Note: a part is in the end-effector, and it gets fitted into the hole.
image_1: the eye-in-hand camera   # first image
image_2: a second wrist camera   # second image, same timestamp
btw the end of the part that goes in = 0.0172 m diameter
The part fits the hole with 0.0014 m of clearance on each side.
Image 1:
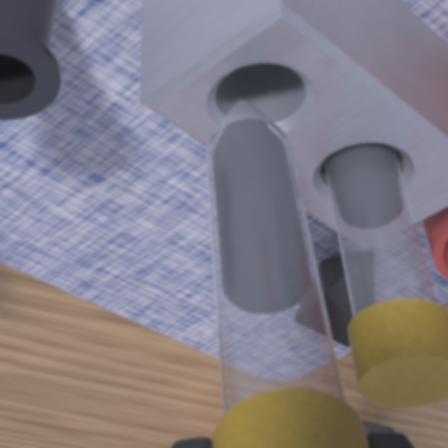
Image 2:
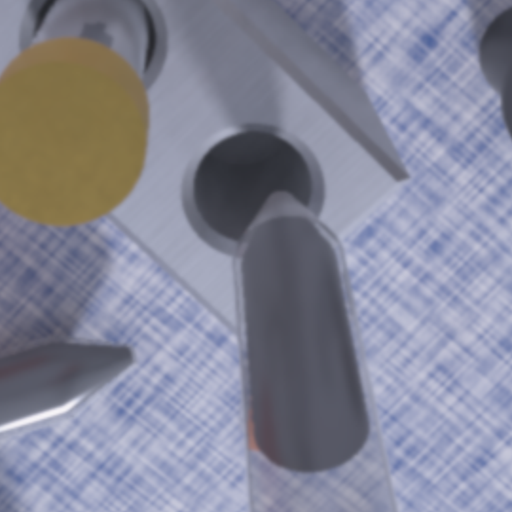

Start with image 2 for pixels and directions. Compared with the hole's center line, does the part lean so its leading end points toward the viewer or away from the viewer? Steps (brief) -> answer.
If it were straight, the part would be seen about 23° from end-on
It's seen about 36° from end-on
Its back end leans 36 - 23 = 13° away from the viewer, so its leading end points toward the viewer
So: toward

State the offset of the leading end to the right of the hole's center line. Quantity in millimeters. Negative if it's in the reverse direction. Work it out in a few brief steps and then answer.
Leading end at [280, 202], hole at [253, 192]
Gap along the axis ≈ 2.4 mm
Pushed straight in, it lands at [279, 196]
Its miss has a component of 25.1 px to the right
Scale that way ≈ 6.0 px/mm
Offset = 25.1 / 6.0 = 4.2 mm
So: 4.2

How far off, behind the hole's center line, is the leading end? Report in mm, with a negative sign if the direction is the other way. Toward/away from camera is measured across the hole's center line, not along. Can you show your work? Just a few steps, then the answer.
Image 2: leading end at [280, 202], hole at [253, 192]
Image 1: leading end at [242, 108], hole at [261, 101]
Let g be the gap along the axis, d the offset away from image 2's camera, and s the offset to the right in image 2
s ≈ 4.2 mm
In image 2 it looks 2.2 mm out along the axis: 0.38 g + 0.92 d - 0.03 s = 2.2
In image 1 it looks 0.9 mm out along the axis: 0.74 g - 0.67 d + 0.02 s = 0.9
Solving: g = 2.5 mm, d = 1.5 mm
So: 1.5

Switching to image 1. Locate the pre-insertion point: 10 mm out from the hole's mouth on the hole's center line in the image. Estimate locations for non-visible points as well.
[266, 137]

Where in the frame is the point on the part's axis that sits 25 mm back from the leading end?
[253, 186]

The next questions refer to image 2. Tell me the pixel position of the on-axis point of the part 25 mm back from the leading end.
[294, 304]

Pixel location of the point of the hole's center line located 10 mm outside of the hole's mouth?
[256, 216]

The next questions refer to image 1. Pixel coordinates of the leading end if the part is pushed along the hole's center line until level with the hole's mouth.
[241, 99]

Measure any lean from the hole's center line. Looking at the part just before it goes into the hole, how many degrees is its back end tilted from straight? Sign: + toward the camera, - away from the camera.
+13°

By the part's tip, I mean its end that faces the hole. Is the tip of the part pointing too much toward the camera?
No
